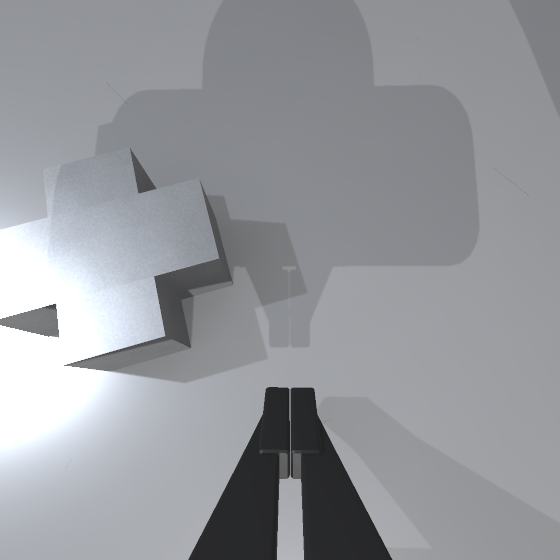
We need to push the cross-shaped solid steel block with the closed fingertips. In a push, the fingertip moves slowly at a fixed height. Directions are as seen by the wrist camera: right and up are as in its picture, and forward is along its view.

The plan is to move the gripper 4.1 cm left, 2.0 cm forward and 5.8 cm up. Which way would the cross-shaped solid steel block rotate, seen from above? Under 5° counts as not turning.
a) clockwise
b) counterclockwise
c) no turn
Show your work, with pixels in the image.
The push goes from (290, 398) to (173, 216).
In the image, it goes mostly up.
The center of mass is at (119, 261).
The push's line passes right of the center of mass.
Pushing up, right of the center of mass, turns it counterclockwise.
Answer: b
